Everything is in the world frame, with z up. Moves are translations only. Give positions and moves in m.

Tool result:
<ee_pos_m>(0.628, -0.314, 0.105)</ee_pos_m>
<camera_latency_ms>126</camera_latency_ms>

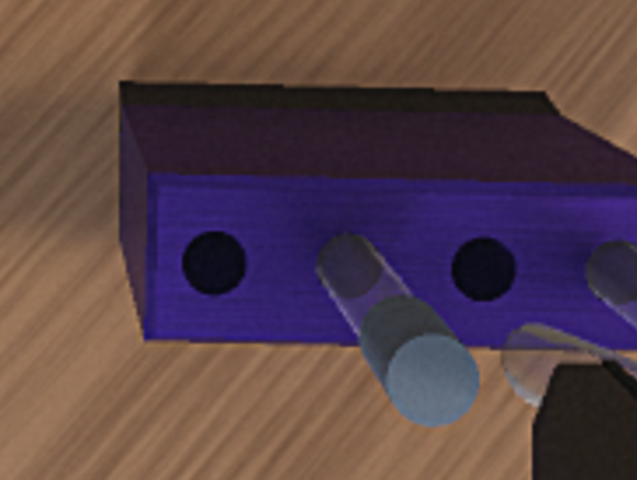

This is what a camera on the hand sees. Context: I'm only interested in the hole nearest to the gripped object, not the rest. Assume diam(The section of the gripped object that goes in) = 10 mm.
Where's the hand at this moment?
(0.628, -0.314, 0.105)
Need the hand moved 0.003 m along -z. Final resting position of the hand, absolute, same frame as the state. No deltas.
(0.628, -0.314, 0.102)
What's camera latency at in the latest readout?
126 ms
